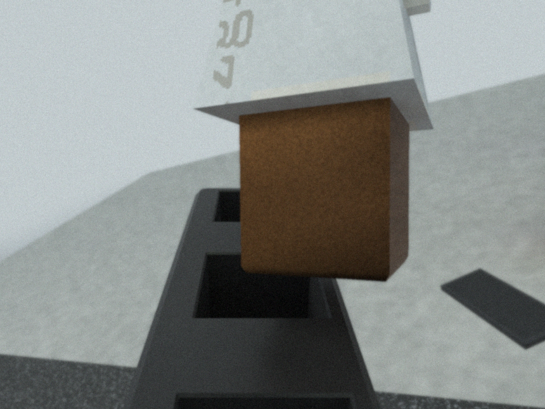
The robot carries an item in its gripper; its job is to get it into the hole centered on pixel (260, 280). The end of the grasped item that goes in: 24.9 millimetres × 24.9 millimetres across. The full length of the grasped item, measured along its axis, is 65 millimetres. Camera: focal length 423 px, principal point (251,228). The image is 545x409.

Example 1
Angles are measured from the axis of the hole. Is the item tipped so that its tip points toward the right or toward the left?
Its tip points toward the right.

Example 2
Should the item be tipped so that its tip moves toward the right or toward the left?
Its tip should move toward the left.

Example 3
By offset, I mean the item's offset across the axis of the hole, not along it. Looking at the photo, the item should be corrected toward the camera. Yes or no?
No

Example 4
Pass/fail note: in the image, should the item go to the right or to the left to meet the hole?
To the left

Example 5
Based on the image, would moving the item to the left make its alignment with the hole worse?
No

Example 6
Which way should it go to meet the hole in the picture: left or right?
Left

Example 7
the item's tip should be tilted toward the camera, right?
no

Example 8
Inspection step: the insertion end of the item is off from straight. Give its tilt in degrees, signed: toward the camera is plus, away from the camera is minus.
22°

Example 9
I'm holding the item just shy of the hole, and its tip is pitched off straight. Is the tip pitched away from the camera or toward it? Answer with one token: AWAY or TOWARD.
TOWARD
